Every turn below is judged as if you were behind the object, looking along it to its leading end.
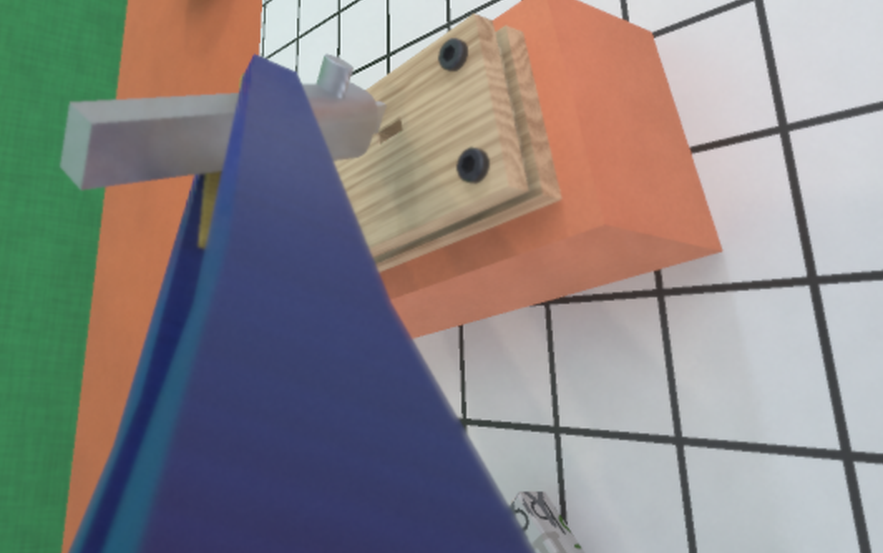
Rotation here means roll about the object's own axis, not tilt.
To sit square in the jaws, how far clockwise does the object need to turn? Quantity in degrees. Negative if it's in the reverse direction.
12
